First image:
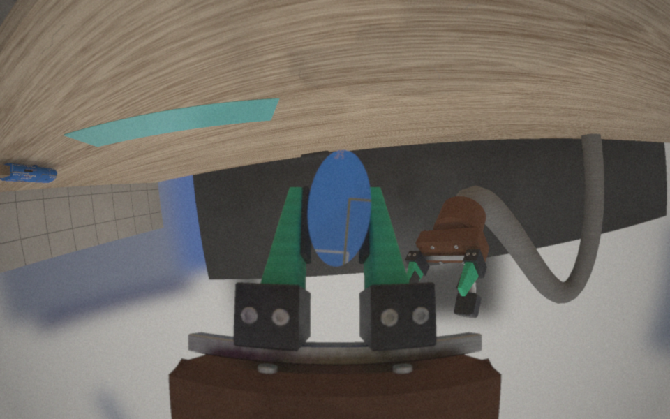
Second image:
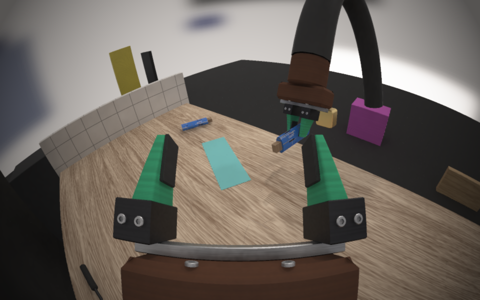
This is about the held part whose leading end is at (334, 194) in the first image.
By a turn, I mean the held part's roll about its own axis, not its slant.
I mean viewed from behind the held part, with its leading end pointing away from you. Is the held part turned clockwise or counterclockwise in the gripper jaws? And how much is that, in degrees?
Clockwise, 5°
